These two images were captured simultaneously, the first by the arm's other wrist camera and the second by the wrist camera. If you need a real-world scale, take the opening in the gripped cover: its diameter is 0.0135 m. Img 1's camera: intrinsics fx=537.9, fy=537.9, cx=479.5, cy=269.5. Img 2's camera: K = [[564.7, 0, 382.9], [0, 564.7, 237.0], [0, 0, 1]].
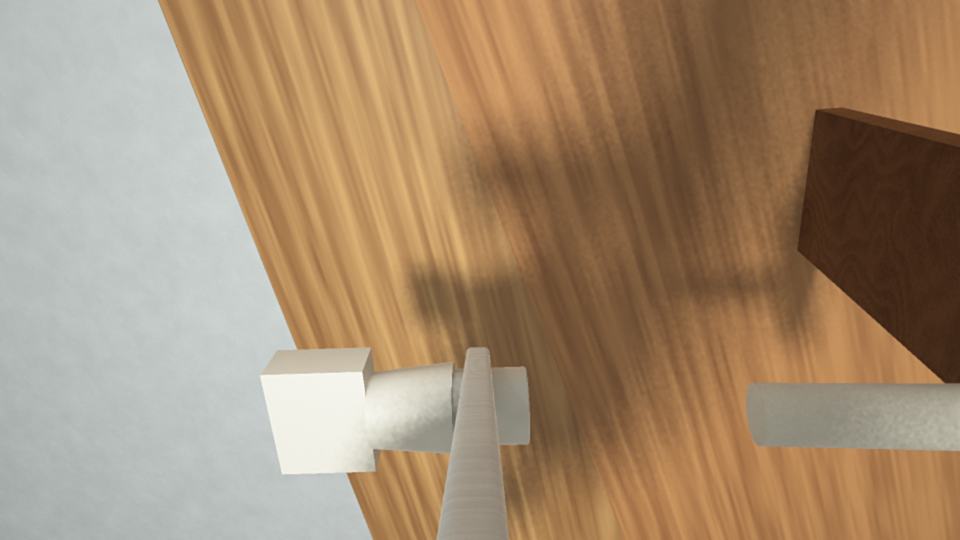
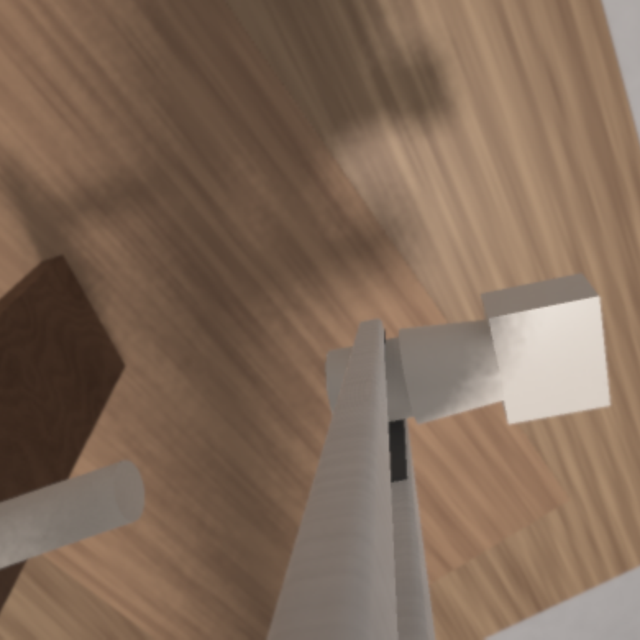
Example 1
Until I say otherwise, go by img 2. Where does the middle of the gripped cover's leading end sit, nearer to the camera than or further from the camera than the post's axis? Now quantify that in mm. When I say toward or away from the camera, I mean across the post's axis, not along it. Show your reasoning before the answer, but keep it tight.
Img 2: leading end at (335, 389), post at (129, 490)
Img 1: leading end at (526, 404), post at (755, 413)
Let g be the gap along the axis, d the offset away from img 2's camera, and s the offset downward in img 2
s ≈ -6.0 mm
In img 2 it looks 45.3 mm out along the axis: 0.89 g + 0.45 d + 0.01 s = 45.3
In img 1 it looks -1.4 mm across the axis (down is positive): -0.95 d - 0.3 s = -1.4
Solving: g = 49.3 mm, d = 3.4 mm
Answer: 3.4 mm further
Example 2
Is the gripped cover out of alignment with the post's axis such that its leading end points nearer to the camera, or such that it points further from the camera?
further
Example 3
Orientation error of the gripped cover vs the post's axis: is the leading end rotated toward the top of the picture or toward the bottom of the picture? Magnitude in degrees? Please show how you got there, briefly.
Leading end at (335, 389)
50 mm back along its center line: (551, 347)
If it were straight, that would be at (538, 319)
The difference has a component of 30.7 px toward the bottom of the picture
At about 4.51 px/mm, that's 30.7 / 4.51 = 6.8 mm
Its tail end leans asin(6.8 / 50) = 8° that way, so its leading end points toward the top of the picture
Answer: 8° up
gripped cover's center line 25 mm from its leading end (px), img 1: (423, 407)
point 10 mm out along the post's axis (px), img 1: (705, 413)
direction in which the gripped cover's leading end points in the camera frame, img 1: [1.00, -0.03, -0.01]
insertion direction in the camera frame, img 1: [0.98, -0.03, -0.18]
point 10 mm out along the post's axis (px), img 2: (173, 475)
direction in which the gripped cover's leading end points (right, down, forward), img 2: [-0.97, 0.21, 0.09]
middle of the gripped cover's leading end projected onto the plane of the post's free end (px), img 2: (131, 460)
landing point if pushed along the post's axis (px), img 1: (745, 407)
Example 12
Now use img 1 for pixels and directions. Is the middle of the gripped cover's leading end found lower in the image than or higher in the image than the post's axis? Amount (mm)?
1.3 mm higher
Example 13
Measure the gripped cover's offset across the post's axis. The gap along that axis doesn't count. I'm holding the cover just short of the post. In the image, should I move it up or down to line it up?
down
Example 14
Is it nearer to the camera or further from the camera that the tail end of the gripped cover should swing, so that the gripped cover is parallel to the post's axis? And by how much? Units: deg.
9° further
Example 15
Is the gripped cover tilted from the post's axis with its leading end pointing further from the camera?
yes
